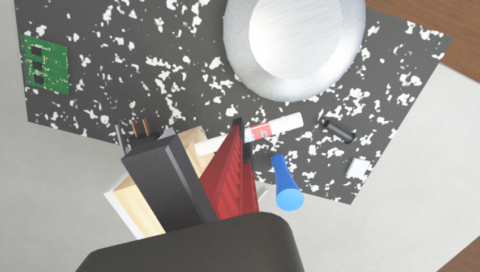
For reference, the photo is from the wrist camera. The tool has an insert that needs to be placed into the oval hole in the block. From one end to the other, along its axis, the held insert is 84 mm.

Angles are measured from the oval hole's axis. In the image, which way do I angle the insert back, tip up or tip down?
Tip down

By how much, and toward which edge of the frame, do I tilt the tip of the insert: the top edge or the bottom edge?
2° toward the bottom edge

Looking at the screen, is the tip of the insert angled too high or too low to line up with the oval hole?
Too high

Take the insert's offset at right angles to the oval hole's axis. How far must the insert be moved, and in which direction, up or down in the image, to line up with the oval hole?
13 mm down
